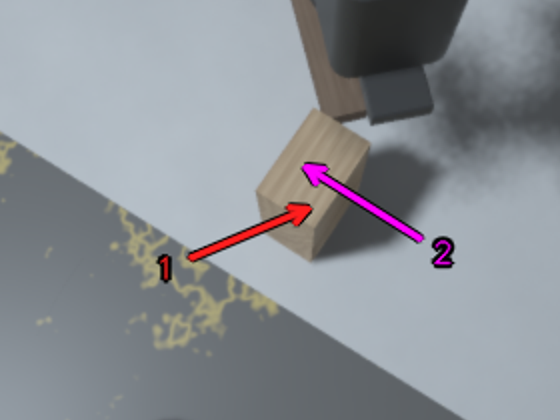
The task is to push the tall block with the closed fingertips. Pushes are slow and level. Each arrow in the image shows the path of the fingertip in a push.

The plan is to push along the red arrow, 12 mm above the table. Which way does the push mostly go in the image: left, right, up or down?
right

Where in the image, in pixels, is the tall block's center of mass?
(312, 192)

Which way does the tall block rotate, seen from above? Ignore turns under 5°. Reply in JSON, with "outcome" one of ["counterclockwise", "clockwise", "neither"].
{"outcome": "neither"}
